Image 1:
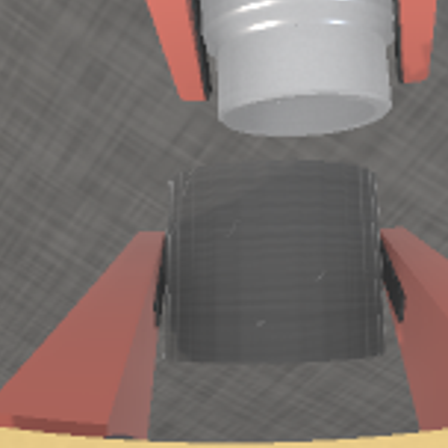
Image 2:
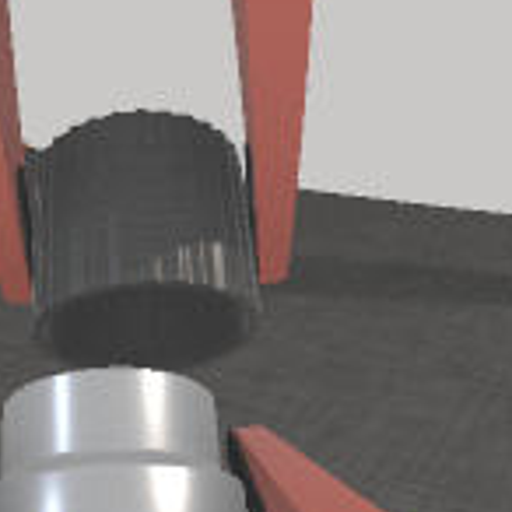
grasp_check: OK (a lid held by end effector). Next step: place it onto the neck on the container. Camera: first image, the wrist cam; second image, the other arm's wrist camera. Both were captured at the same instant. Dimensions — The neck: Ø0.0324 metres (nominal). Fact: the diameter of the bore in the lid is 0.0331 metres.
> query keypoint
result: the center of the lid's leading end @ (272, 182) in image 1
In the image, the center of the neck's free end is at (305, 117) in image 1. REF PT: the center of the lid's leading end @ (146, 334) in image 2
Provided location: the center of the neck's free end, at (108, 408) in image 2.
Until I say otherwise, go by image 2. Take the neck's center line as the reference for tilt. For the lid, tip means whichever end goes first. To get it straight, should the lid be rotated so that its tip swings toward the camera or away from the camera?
Toward the camera
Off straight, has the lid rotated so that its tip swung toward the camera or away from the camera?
Away from the camera
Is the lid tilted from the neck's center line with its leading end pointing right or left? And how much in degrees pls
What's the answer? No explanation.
left, 1.2 degrees
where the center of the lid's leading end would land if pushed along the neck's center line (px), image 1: (270, 117)
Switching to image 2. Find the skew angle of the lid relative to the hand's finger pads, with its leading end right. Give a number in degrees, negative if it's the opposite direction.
0.0
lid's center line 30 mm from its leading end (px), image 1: (274, 348)
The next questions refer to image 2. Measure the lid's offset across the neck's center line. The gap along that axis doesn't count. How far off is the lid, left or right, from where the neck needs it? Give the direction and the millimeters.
6.6 mm right
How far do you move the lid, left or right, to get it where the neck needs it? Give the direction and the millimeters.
6.6 mm left
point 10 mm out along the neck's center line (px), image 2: (106, 352)
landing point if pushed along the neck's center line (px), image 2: (151, 403)
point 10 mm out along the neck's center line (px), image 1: (308, 169)
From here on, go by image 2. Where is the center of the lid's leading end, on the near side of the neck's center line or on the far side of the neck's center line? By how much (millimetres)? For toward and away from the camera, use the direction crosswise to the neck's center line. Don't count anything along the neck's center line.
near side, 1.2 mm
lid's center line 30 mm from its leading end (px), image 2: (139, 183)
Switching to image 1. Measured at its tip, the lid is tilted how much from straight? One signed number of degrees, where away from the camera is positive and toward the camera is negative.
+2.3°
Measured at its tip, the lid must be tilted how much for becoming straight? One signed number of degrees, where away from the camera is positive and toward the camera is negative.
-2.3°
